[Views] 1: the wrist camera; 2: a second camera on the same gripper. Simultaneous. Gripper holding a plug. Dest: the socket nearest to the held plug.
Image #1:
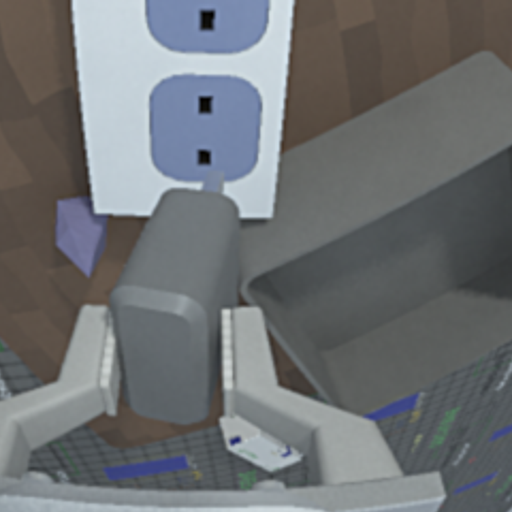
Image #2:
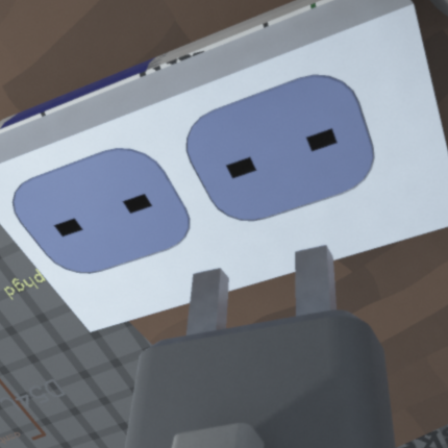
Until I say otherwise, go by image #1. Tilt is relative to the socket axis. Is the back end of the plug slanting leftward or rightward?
It slants leftward.
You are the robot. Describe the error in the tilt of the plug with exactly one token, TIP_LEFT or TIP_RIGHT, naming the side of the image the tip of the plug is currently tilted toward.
TIP_RIGHT
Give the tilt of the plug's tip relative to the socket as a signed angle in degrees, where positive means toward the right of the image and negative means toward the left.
+12°
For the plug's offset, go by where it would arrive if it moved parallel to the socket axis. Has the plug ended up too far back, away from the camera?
No
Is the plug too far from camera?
No
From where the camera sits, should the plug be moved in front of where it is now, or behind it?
behind
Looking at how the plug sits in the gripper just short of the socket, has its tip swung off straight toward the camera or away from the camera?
Its tip has swung 8° away from the camera.
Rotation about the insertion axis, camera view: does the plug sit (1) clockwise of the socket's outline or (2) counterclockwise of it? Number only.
2
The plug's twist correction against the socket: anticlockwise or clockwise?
The twist correction is clockwise.
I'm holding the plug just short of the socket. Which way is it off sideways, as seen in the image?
Right.
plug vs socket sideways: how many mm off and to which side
3.6 mm, right
